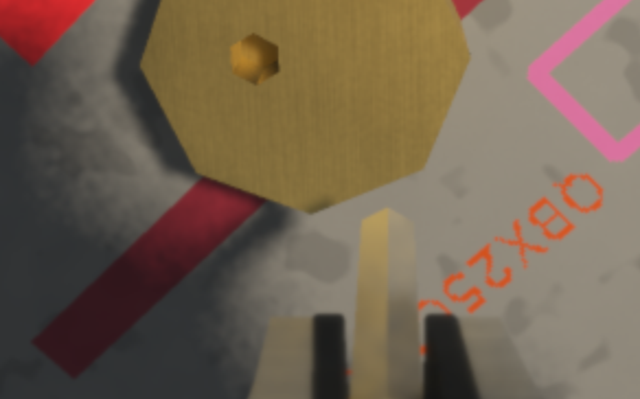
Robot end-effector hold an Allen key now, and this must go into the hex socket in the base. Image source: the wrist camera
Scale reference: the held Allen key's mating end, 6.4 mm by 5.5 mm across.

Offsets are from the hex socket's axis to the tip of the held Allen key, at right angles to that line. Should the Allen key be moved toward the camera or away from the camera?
toward the camera
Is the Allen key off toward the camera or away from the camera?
away from the camera
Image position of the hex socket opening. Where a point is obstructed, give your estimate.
(254, 59)
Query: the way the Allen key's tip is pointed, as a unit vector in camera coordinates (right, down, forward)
[0.07, -0.26, 0.96]
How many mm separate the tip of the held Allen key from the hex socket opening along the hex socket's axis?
17.3 mm
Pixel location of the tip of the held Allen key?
(387, 233)
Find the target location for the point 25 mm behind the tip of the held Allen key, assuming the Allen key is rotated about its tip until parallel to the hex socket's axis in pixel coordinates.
(385, 370)
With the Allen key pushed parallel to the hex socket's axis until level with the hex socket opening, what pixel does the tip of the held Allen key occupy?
(388, 170)
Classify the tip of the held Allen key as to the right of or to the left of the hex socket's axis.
right
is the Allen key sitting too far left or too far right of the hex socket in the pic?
too far right
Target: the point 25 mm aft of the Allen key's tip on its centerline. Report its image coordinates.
(386, 368)
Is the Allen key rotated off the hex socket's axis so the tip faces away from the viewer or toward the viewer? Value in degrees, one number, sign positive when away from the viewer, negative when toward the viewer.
0
